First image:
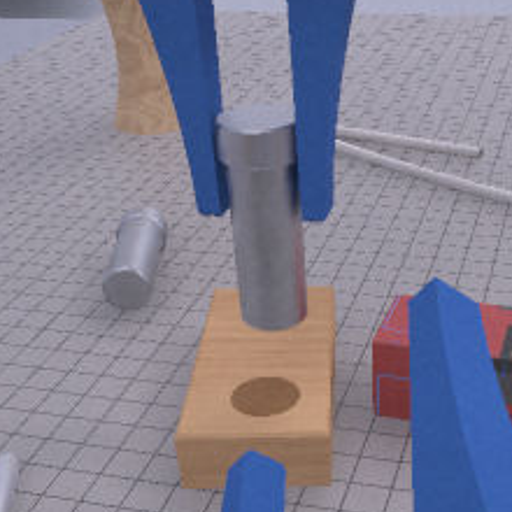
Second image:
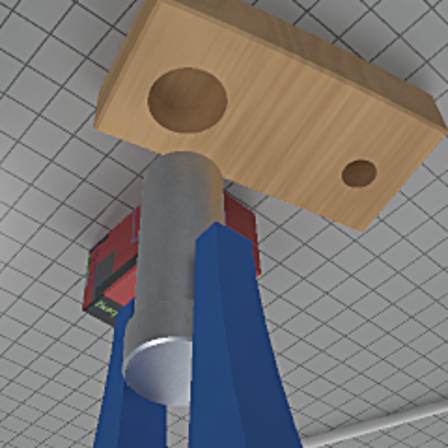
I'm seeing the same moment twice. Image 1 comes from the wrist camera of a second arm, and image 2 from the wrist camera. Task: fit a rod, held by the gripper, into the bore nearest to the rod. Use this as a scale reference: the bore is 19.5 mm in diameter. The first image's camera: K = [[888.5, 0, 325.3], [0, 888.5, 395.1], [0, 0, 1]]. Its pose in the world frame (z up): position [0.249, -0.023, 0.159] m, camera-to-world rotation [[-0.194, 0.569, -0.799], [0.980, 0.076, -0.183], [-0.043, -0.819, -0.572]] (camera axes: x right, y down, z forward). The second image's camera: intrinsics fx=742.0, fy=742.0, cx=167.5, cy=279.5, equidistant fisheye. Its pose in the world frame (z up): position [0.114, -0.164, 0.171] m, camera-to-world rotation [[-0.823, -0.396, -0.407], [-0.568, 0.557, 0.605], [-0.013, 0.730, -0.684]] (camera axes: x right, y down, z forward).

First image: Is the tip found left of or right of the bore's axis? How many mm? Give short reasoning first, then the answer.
Tip at (274, 316), bore at (265, 396)
Gap along the axis ≈ 25.0 mm
Pushed straight in, it lands at (281, 393)
Its miss has a component of 16.4 px right
Scale that way ≈ 3.59 px/mm
Offset = 16.4 / 3.59 = 4.6 mm
Answer: Right, 4.6 mm
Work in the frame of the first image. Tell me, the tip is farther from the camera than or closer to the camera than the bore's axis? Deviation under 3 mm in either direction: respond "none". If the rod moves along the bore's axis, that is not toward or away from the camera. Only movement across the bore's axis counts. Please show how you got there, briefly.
The first image: tip at (274, 316), bore at (265, 396)
The second image: tip at (182, 180), bore at (187, 101)
Let g be the gap along the axis, d the offset away from the first image's camera, and s the offset to the right in the first image
s ≈ 4.6 mm
In the first image it looks 20.7 mm out along the axis: 0.82 g + 0.57 d - 0.01 s = 20.7
In the second image it looks -1.2 mm across the axis (right is positive): 0.94 d - 0.33 s = -1.2
Solving: g = 25.1 mm, d = 0.3 mm
Answer: none
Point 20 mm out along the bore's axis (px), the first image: (259, 334)
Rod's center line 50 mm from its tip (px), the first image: (259, 127)
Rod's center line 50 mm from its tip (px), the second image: (181, 363)
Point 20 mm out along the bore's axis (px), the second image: (188, 150)
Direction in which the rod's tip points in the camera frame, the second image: [0.02, -0.73, 0.68]
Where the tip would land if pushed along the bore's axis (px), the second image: (182, 116)
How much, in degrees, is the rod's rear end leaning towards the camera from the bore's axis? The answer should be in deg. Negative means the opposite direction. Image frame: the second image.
0
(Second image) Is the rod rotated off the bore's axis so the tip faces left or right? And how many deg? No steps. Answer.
0°
